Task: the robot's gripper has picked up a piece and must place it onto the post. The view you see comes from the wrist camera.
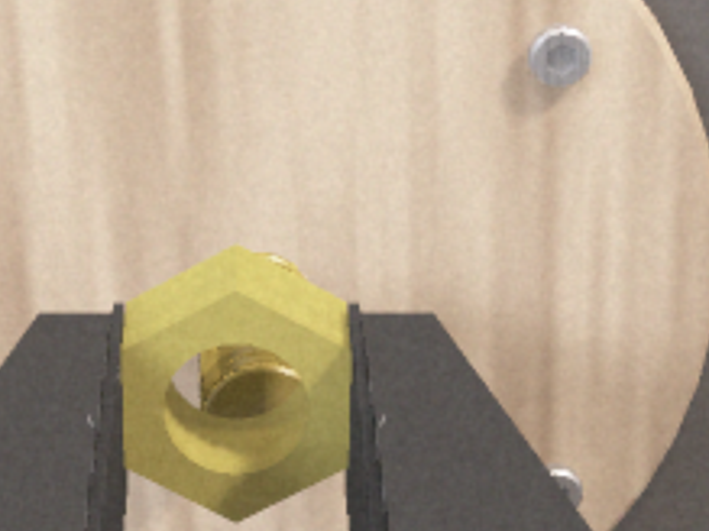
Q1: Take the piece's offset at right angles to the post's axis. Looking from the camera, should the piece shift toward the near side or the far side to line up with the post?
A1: Far side

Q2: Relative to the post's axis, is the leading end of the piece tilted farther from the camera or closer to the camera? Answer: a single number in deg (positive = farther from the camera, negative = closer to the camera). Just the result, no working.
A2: +1.9

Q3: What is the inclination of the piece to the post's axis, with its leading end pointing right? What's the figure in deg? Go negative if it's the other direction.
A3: +1.4

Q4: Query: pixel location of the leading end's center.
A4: [236, 357]

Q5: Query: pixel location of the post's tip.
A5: [264, 422]

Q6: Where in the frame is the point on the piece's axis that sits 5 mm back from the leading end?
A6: [236, 387]

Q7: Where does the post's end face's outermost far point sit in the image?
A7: [268, 476]

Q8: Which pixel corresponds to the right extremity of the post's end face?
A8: [327, 418]

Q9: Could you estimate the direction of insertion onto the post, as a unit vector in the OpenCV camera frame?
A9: [-0.03, -0.47, 0.88]

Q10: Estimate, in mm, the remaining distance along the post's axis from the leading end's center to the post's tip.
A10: 3 mm

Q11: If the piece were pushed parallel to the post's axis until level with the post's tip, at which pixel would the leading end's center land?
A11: [235, 338]

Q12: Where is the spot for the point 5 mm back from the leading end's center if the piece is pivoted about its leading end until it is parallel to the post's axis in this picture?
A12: [238, 389]
